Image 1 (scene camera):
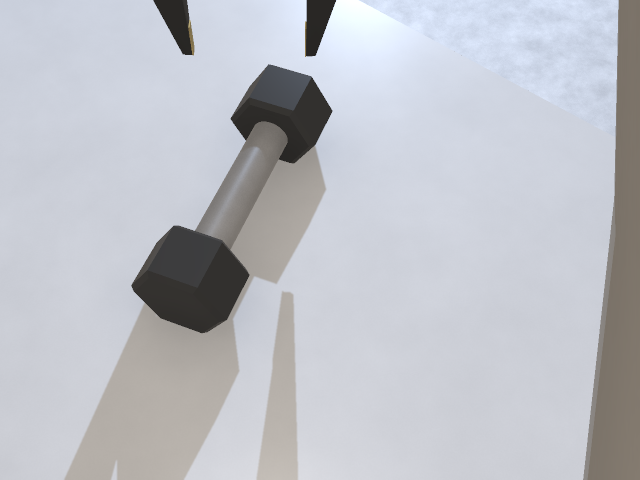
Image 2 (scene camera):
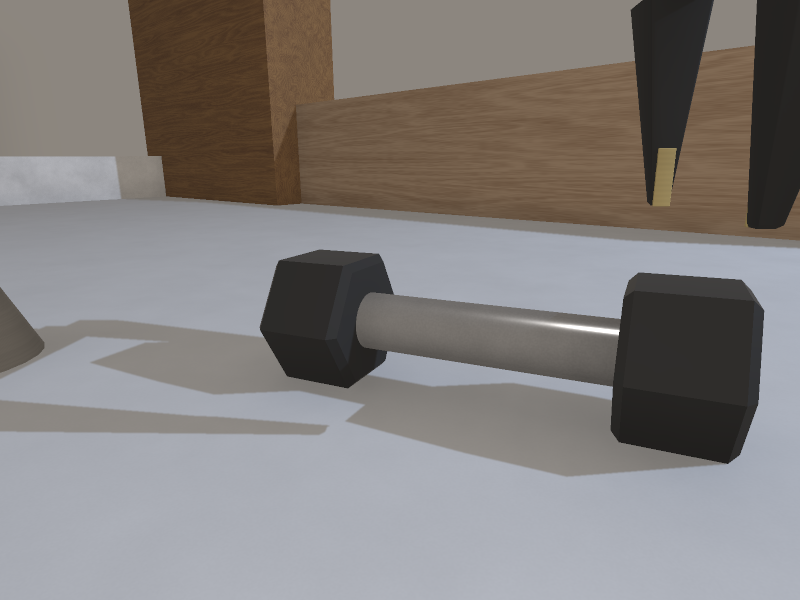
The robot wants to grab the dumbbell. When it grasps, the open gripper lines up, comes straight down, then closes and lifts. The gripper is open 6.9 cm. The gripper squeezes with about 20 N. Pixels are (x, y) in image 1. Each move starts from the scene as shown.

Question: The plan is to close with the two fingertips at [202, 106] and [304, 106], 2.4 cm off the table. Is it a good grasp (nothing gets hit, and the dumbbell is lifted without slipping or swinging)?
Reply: No.

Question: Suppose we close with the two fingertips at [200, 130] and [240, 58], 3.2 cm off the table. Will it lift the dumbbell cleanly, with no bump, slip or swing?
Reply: No
